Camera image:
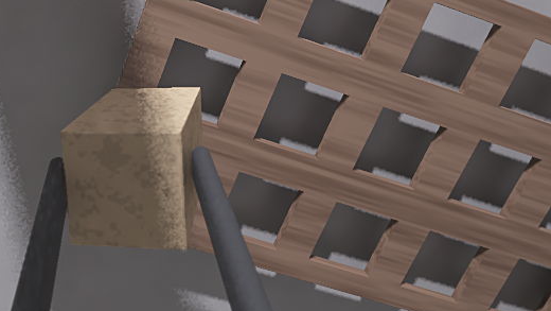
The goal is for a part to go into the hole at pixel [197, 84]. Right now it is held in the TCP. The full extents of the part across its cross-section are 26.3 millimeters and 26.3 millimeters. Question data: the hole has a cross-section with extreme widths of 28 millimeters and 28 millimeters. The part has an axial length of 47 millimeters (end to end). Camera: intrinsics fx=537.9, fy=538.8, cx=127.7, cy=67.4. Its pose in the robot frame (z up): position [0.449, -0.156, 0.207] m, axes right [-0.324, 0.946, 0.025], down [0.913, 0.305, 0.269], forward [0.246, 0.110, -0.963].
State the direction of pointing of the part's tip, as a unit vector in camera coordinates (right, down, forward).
[0.22, -0.16, 0.96]
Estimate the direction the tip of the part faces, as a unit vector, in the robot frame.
[0.02, 0.26, -0.97]
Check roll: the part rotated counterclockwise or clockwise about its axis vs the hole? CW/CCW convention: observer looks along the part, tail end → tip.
Counterclockwise
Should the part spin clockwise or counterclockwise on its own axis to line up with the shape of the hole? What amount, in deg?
23° clockwise
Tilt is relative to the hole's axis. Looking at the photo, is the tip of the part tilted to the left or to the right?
To the right.
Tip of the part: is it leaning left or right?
Right.
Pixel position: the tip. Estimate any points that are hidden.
[158, 131]
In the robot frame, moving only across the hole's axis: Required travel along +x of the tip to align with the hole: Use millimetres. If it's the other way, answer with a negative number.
-7.3
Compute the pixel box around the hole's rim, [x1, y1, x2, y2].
[149, 37, 246, 128]
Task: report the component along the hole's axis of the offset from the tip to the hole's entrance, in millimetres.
41.3
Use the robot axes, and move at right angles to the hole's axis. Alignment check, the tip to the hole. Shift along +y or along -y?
+y
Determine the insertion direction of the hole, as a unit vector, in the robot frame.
[0.00, 0.00, -1.00]
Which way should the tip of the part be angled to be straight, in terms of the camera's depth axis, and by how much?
Toward the camera, 10°
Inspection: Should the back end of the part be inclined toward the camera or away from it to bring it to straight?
The back end should be inclined 10° away from the camera.
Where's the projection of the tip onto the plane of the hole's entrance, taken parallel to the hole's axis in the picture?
[149, 88]
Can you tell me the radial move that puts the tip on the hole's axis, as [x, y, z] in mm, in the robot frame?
[-7.3, 16.5, 0.0]
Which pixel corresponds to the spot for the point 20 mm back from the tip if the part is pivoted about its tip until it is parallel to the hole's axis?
[164, 160]
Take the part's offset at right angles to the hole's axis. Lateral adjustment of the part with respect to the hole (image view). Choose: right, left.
Right
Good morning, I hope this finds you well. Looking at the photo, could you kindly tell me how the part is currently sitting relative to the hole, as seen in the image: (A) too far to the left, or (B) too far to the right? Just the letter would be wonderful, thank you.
A
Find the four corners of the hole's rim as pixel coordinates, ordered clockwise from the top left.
[175, 37], [246, 61], [218, 128], [149, 106]
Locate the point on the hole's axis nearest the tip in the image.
[218, 125]
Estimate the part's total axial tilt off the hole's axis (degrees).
15
